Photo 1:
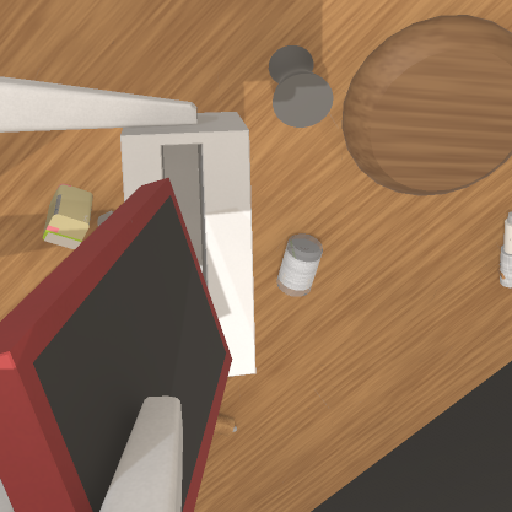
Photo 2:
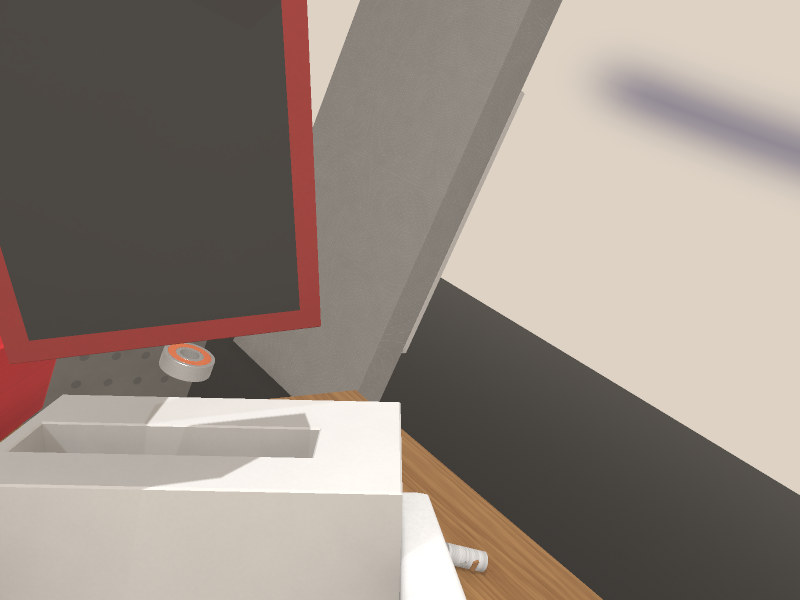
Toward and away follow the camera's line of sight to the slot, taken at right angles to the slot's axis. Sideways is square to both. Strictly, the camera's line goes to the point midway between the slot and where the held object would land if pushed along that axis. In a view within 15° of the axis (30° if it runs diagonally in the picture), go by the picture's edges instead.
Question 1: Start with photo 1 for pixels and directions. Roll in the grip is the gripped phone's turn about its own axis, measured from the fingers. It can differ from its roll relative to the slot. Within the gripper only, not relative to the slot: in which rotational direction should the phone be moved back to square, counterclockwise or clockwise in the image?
Clockwise
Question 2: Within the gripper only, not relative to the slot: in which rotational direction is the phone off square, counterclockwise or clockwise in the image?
Counterclockwise
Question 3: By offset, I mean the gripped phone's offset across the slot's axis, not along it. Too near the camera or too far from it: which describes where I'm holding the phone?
Too far from it.
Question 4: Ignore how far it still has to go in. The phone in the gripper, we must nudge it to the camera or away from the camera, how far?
To the camera, 3.1 mm.
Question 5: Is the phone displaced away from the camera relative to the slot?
Yes
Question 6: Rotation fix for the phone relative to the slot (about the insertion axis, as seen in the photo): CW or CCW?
CW
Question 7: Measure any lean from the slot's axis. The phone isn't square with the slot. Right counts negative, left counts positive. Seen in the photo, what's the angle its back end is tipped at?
12°
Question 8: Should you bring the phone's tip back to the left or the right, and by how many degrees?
The left, 12°
